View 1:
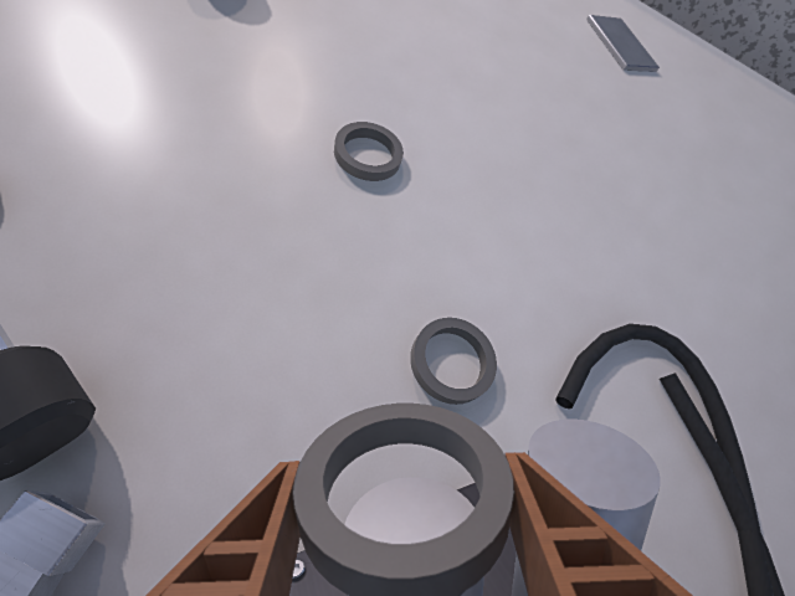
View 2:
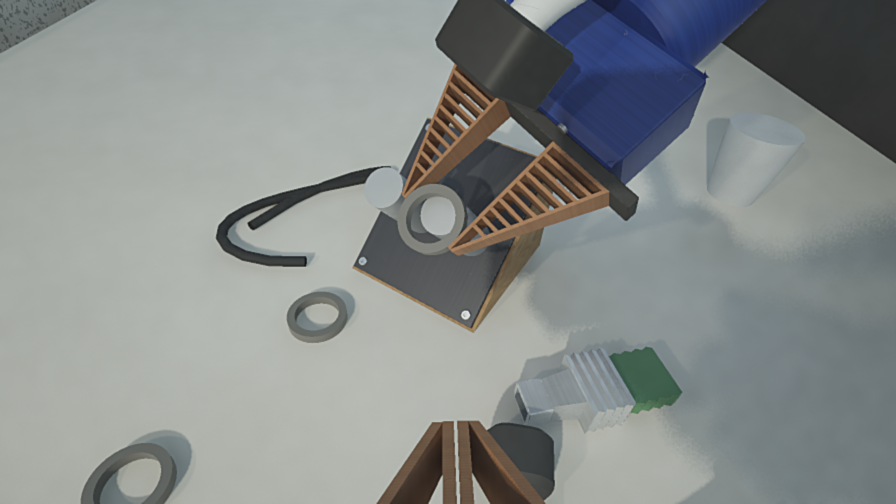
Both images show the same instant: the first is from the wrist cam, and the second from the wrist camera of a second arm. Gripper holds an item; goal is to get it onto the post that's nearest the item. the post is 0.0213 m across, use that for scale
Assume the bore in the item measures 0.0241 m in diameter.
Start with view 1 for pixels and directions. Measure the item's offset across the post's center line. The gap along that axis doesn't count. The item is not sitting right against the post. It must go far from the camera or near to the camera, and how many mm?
Near to the camera, by 4.8 mm.
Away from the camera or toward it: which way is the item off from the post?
away
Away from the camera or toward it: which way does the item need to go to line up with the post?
toward
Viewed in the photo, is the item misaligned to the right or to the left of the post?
Left
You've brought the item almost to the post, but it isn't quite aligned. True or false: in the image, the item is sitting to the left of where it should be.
True
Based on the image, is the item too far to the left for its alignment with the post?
Yes
